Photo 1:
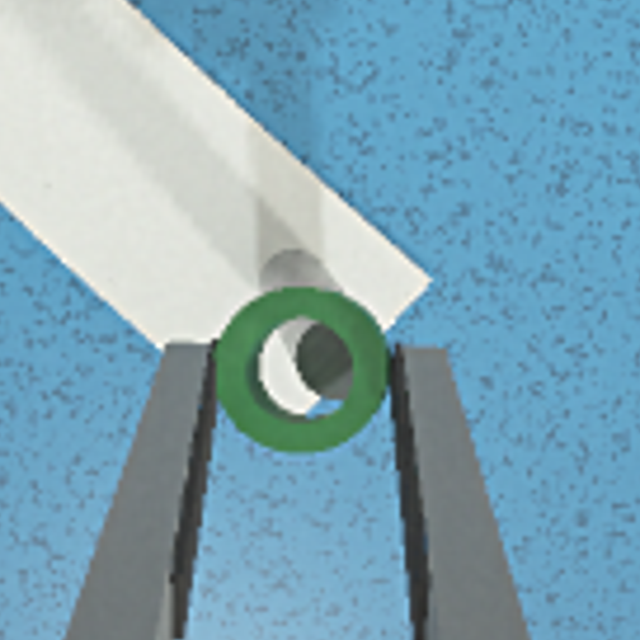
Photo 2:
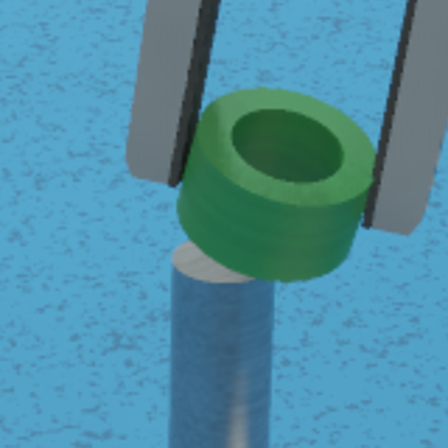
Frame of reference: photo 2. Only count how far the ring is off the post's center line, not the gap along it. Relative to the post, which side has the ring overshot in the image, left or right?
Right
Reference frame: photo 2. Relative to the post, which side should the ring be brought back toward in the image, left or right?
Left
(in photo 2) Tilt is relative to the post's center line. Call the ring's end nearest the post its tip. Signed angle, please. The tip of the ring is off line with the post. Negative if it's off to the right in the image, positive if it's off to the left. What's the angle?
11.6°
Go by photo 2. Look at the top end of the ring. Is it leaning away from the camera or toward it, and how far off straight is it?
Toward the camera, 12.6 degrees
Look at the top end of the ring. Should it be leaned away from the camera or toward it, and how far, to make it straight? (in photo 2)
Away from the camera, 12.6 degrees
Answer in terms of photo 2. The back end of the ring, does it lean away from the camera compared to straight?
No
